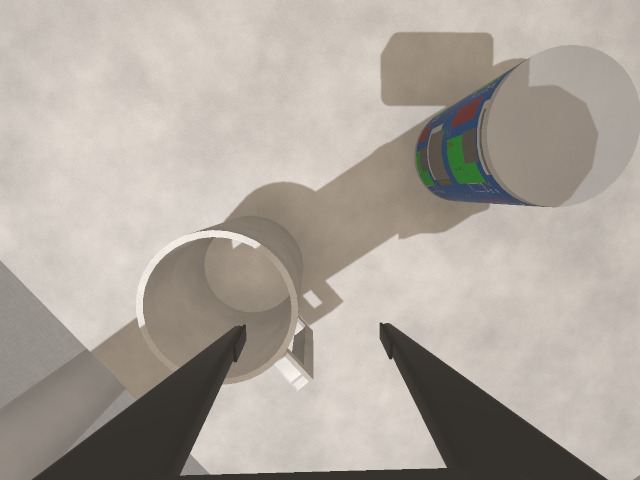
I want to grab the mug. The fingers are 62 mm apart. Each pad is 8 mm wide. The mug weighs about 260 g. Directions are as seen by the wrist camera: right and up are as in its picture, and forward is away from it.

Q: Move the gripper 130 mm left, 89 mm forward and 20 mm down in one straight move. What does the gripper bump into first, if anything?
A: The mug

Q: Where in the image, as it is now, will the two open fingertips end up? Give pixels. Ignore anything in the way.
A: (97, 325) and (181, 324)

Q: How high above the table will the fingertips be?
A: 34 mm
